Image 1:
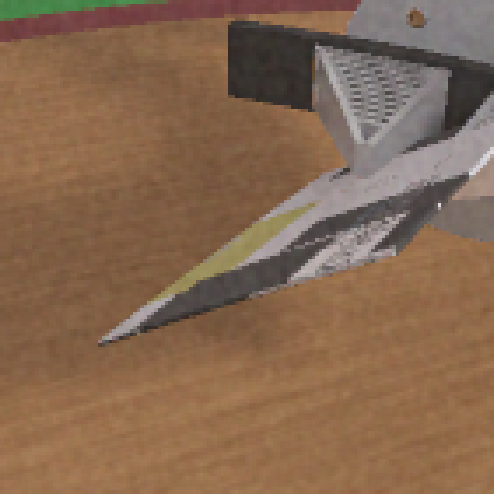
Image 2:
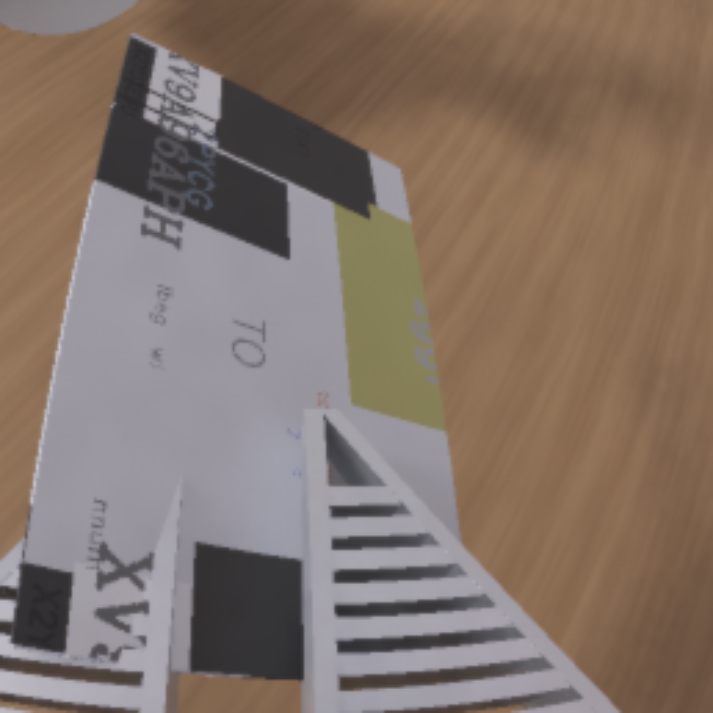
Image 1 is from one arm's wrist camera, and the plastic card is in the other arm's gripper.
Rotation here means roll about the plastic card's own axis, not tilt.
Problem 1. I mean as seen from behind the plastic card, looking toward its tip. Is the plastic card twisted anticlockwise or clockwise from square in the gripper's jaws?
clockwise

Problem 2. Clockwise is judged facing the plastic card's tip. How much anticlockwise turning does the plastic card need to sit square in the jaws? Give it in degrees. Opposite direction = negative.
-31

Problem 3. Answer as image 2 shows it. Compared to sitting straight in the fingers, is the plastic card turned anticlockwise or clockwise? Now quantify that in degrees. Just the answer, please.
clockwise, 31°
